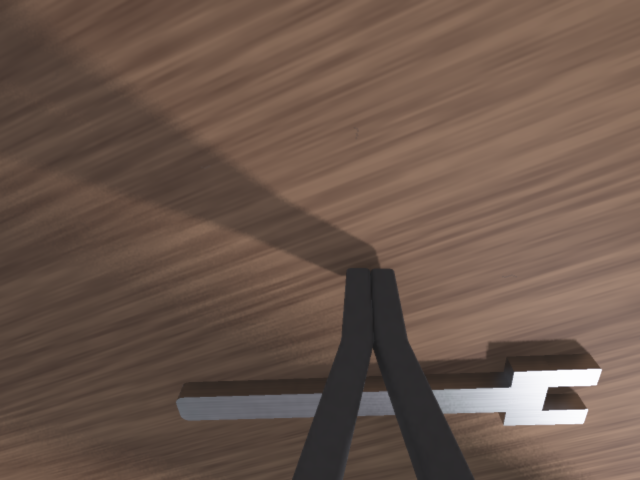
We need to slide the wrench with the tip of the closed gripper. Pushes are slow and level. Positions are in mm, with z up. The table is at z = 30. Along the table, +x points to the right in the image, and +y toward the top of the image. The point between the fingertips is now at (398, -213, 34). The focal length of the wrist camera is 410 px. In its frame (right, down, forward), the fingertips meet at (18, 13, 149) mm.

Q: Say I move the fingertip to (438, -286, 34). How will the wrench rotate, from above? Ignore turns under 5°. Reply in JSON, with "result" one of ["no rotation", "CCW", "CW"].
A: {"result": "CW"}
